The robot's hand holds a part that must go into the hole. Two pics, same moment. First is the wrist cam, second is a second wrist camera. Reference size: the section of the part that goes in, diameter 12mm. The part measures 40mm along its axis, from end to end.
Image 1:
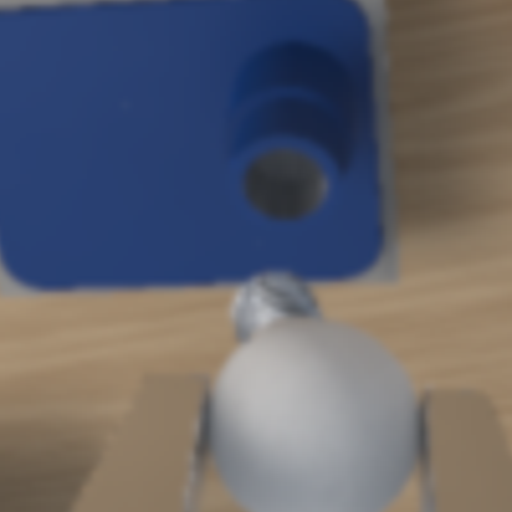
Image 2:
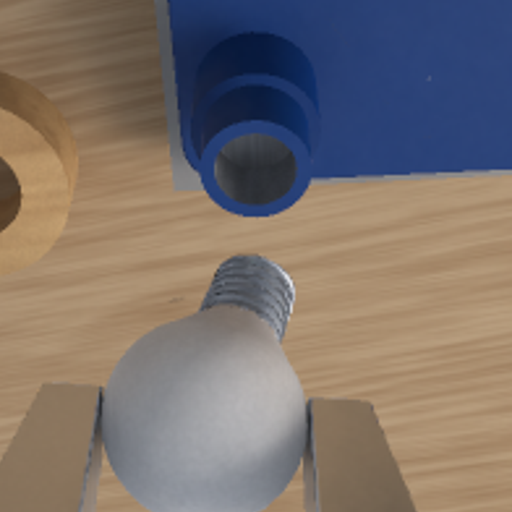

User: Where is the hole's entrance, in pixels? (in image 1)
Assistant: (284, 185)
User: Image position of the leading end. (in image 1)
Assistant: (273, 307)
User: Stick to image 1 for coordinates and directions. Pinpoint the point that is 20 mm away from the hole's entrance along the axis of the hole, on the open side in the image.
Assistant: (277, 255)
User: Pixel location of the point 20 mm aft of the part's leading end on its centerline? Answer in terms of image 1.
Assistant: (301, 391)
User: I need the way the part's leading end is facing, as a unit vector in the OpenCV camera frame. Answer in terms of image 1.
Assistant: [-0.13, -0.42, 0.90]
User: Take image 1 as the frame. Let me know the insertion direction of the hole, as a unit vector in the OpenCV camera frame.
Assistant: [0.10, -0.50, 0.86]
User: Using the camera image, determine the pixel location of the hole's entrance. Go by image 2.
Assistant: (255, 170)
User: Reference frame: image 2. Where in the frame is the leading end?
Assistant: (255, 285)
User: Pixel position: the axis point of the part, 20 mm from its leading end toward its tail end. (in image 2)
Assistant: (218, 381)
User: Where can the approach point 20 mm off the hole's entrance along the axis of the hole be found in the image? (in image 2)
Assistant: (255, 236)
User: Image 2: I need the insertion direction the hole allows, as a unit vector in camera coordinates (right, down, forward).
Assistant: [0.10, -0.50, 0.86]
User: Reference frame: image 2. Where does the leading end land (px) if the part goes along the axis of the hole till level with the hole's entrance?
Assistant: (254, 170)
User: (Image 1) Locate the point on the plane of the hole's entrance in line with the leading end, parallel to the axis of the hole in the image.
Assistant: (285, 185)
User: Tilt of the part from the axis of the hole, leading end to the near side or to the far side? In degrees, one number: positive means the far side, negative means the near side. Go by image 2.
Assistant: -4
